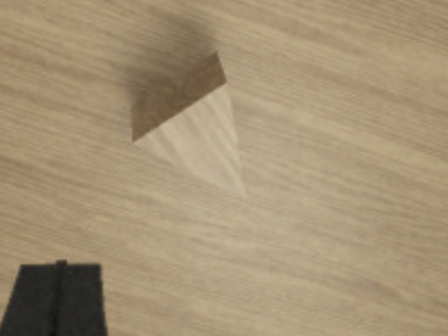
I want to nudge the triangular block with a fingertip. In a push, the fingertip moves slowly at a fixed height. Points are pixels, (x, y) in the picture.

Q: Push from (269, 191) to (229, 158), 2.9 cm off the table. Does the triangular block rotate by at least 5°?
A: Yes
